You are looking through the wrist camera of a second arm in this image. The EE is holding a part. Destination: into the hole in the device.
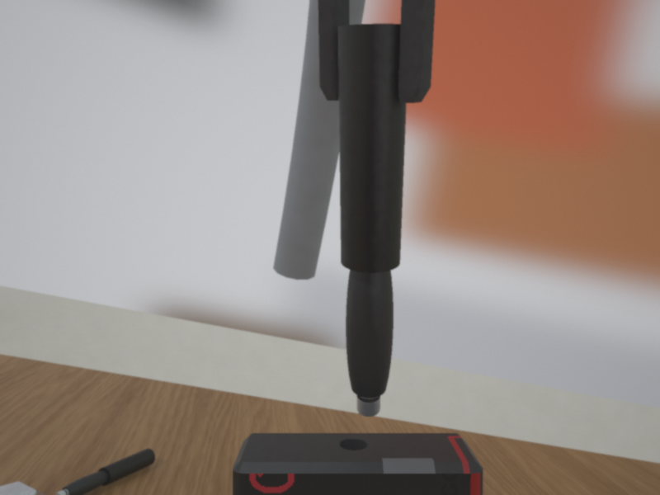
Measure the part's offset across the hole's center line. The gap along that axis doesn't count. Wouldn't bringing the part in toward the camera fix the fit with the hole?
Yes
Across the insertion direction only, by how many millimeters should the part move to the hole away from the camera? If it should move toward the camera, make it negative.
-3.7 mm
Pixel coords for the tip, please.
[368, 409]
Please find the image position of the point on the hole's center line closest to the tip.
[353, 416]
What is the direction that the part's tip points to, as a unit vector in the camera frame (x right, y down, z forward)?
[0.01, 0.94, 0.34]
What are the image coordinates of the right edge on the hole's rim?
[367, 444]
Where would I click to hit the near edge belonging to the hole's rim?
[353, 449]
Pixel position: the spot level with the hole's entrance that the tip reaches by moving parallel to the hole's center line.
[368, 435]
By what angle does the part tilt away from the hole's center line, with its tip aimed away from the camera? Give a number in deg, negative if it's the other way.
18
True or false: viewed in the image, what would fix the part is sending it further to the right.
False
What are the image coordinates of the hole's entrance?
[353, 444]
